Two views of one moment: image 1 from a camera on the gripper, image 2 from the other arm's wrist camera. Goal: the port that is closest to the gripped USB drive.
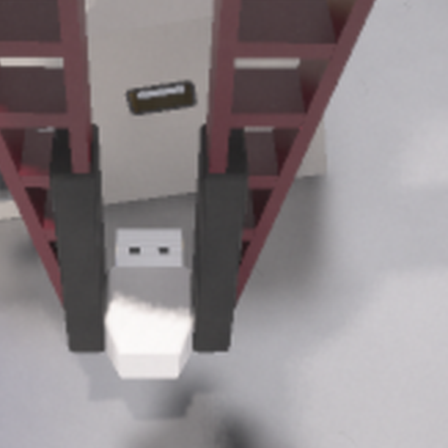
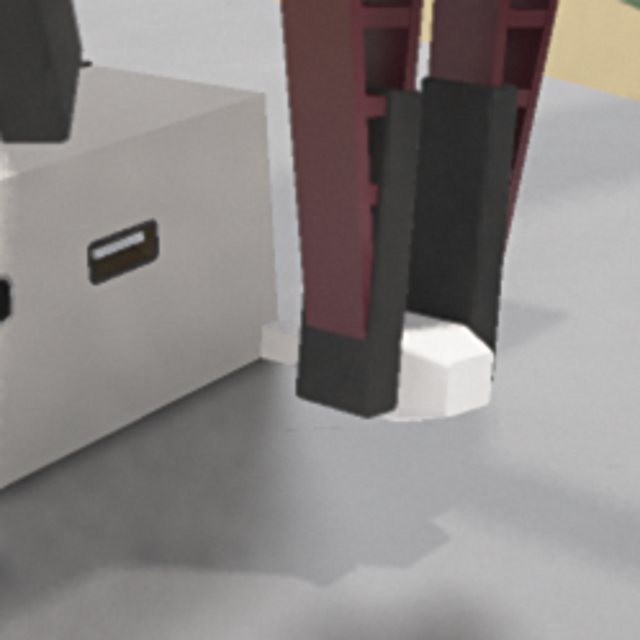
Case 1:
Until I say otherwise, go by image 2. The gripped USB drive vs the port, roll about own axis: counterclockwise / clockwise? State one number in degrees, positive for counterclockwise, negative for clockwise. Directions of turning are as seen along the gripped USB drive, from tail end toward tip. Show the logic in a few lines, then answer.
Across its tip, its midline runs from (288, 350) to (291, 318)
Matched to the port, that would run from (290, 349) to (289, 318)
So it's rolled about 11° clockwise
Answer: -11

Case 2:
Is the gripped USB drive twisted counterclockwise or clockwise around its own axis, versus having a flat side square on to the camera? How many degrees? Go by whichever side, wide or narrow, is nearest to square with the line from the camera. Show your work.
Across its tip, its midline runs from (288, 350) to (291, 318)
Square to the camera, that would run from (285, 350) to (294, 318)
So it's rolled about 18° counterclockwise
Answer: Counterclockwise, 18°

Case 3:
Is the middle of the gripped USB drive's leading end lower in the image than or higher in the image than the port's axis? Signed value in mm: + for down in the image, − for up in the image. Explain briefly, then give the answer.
Tip at (289, 334), port at (124, 251)
Gap along the axis ≈ 35.3 mm
Pushed straight in, it lands at (109, 284)
Its miss has a component of 35.8 px down in the image
Scale that way ≈ 6.84 px/mm
Offset = 35.8 / 6.84 = 5.2 mm
Answer: 5.2
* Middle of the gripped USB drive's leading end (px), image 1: (149, 236)
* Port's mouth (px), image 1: (161, 98)
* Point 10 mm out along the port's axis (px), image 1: (162, 129)
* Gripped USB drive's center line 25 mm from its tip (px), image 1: (149, 343)
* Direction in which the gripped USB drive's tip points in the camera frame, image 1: [-0.01, -0.77, 0.64]
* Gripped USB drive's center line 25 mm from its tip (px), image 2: (439, 375)
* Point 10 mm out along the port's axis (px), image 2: (172, 263)
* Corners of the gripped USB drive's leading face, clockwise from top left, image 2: (261, 324), (319, 312), (317, 344), (258, 357)
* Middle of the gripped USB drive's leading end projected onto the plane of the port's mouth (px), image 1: (149, 116)

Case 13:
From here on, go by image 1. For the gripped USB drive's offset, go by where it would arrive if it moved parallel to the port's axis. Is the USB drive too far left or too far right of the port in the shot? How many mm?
Left, 2.6 mm

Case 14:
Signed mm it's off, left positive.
2.6 mm
